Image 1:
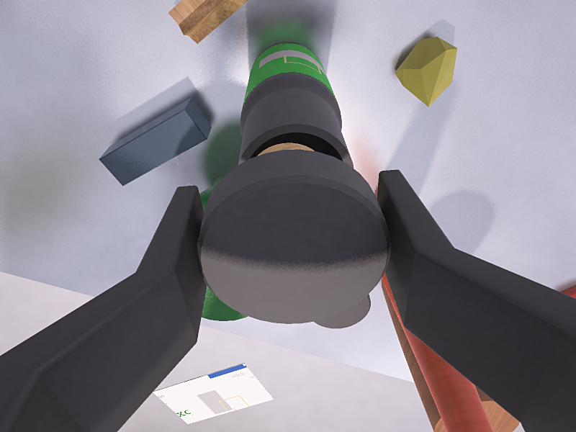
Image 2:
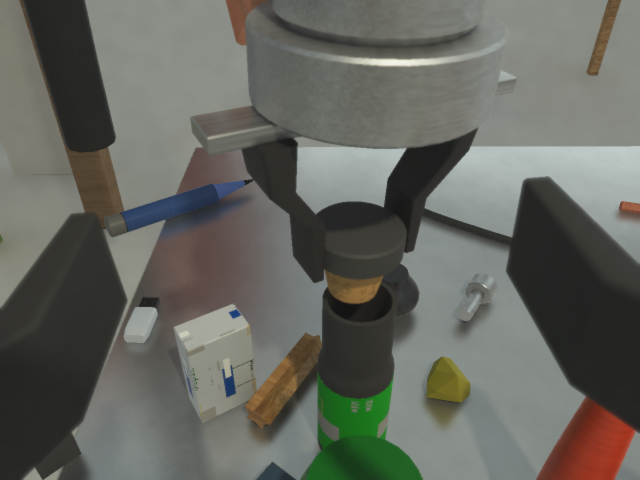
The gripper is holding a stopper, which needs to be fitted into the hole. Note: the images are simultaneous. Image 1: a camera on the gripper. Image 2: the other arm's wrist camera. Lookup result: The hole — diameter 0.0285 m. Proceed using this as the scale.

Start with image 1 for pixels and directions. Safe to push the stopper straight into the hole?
No. Tilt the stopper's back end 2° towards the camera, pivoting on its leading end. Move the stopper 2 mm right and 3 mm away from the camera. Then guide it straight in.
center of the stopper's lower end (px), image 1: (288, 180)
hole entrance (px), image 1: (295, 180)
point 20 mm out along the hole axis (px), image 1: (298, 220)
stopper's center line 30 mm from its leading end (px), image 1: (294, 255)
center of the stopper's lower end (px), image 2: (352, 286)
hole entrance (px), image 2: (359, 299)
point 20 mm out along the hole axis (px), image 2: (362, 263)
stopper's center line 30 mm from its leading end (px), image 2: (357, 231)
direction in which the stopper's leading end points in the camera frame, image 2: [-0.02, 0.79, 0.61]
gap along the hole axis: 6 mm
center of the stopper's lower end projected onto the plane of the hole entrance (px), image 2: (352, 296)
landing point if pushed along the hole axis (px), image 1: (287, 170)

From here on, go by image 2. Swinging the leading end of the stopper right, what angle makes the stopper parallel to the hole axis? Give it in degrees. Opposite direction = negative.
+2
